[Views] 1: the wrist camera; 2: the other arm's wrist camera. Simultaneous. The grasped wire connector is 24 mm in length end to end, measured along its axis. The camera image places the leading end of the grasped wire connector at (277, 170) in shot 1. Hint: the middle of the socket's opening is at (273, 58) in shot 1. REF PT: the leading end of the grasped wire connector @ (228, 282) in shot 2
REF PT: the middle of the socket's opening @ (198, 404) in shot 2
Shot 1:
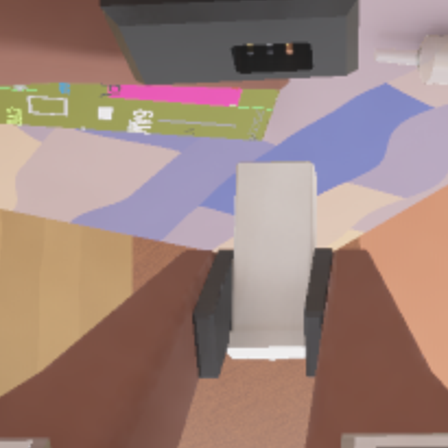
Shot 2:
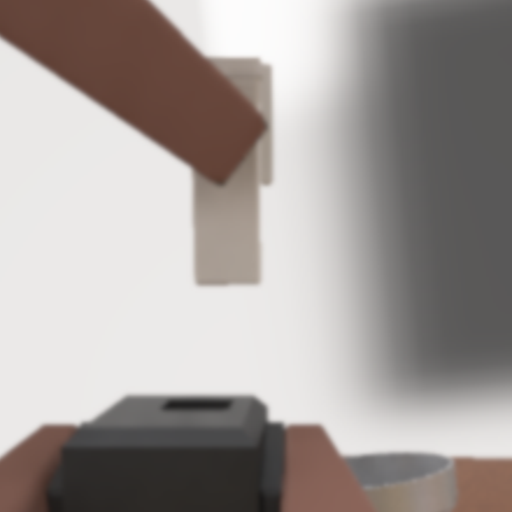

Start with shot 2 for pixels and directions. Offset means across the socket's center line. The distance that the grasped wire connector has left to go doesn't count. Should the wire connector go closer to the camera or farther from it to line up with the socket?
Farther
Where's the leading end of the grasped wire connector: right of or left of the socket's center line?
right
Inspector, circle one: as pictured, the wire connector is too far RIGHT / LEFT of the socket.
Right
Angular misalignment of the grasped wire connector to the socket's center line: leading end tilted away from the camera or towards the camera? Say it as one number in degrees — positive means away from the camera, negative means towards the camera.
+4
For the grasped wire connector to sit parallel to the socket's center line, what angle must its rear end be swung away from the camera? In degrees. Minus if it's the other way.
+4
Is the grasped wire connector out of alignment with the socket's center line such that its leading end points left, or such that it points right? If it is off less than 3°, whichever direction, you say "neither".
neither
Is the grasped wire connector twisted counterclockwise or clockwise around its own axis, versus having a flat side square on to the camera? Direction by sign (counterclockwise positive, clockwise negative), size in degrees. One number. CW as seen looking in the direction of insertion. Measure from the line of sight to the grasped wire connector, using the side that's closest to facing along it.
-2
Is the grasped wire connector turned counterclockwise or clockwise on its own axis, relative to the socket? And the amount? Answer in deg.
3° counterclockwise
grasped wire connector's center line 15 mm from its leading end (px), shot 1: (275, 282)
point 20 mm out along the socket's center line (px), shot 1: (280, 203)
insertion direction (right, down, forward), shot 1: [-0.08, -0.96, 0.26]
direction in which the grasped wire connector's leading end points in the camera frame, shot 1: [-0.01, -0.96, 0.26]
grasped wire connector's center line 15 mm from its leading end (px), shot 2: (226, 146)
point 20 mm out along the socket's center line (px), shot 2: (195, 230)
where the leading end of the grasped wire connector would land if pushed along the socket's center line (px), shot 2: (230, 404)
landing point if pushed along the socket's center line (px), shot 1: (273, 71)
